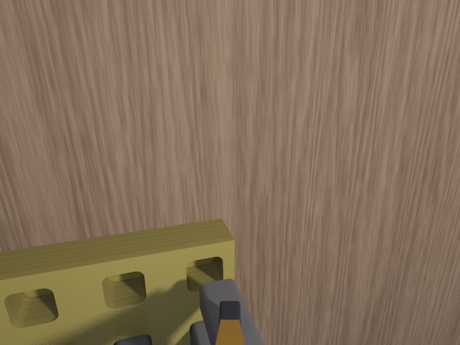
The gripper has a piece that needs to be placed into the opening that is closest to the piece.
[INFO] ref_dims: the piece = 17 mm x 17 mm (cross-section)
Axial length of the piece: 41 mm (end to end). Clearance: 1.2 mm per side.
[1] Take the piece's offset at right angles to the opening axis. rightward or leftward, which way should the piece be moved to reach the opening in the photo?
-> leftward

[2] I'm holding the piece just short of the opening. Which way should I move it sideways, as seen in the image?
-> Left.

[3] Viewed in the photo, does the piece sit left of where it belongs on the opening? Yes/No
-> No
